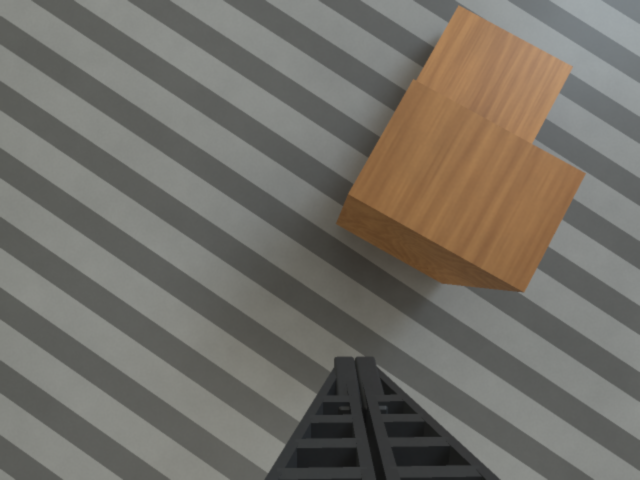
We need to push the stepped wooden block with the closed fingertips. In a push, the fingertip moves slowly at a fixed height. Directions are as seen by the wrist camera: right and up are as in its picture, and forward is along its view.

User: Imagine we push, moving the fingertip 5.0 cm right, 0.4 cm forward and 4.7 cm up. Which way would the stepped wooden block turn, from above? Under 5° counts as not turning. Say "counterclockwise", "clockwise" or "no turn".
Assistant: counterclockwise

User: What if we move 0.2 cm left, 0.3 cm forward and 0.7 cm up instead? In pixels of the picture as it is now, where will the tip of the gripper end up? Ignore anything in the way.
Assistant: (346, 344)

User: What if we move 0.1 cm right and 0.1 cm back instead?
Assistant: (357, 373)

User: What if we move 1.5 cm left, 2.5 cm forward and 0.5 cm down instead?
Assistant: (303, 363)
